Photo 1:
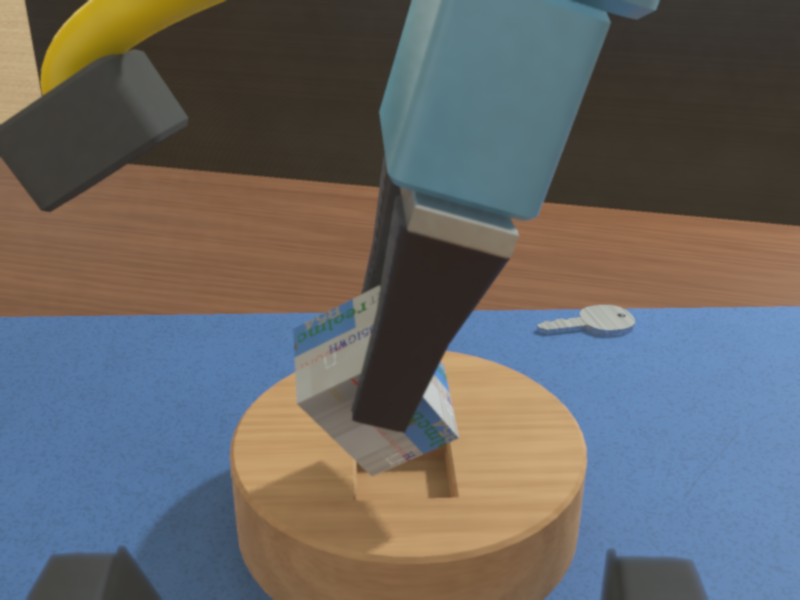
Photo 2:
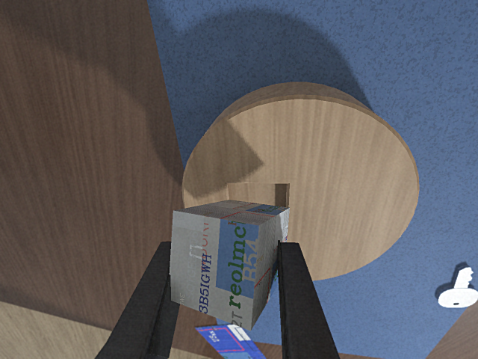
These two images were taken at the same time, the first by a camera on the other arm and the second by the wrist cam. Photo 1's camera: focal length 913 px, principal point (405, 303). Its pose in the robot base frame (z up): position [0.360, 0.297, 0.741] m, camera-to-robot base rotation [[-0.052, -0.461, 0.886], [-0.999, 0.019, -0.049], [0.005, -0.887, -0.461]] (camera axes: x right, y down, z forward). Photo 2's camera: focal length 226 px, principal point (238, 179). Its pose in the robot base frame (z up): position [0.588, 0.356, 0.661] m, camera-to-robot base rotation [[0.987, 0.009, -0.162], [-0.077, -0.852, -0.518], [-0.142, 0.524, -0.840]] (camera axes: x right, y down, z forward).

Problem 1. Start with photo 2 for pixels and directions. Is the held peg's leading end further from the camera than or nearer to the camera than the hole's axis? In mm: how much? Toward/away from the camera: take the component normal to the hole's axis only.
1.5 mm further
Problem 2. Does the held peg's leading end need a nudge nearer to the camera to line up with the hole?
Yes
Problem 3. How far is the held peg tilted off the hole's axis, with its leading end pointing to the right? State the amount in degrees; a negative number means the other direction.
18
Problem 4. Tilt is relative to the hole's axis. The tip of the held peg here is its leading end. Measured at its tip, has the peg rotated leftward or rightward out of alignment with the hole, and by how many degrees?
Rightward, 18°
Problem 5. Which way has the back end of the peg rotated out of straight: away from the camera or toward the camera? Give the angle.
Toward the camera, 29°
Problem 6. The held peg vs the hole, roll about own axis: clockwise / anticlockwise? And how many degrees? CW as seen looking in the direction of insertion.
0°
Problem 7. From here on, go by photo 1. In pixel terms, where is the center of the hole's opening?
(403, 466)
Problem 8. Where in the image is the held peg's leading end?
(408, 419)
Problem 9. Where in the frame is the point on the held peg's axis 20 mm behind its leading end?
(374, 381)
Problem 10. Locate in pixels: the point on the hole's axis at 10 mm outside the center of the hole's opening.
(403, 438)
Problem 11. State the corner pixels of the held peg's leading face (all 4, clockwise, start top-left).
(363, 402), (444, 365), (459, 438), (372, 476)
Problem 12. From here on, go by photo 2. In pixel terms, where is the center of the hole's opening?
(257, 208)
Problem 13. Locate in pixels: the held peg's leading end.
(255, 234)
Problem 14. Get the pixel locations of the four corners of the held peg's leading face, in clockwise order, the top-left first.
(229, 199), (289, 207), (284, 274), (225, 258)
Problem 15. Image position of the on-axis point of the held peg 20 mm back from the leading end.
(236, 247)
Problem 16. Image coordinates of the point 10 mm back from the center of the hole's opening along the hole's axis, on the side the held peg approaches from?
(256, 222)
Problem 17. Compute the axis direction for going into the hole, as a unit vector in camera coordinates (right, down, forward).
[0.14, -0.52, 0.84]
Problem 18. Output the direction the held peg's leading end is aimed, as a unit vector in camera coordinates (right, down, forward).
[0.41, -0.01, 0.91]
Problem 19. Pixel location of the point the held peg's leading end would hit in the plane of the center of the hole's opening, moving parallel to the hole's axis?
(258, 210)
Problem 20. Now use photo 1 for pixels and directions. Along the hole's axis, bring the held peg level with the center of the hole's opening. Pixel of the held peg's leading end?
(408, 465)
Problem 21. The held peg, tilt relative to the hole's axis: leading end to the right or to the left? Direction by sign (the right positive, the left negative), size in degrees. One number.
29
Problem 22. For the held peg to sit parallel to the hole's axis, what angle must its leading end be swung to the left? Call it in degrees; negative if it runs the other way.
29
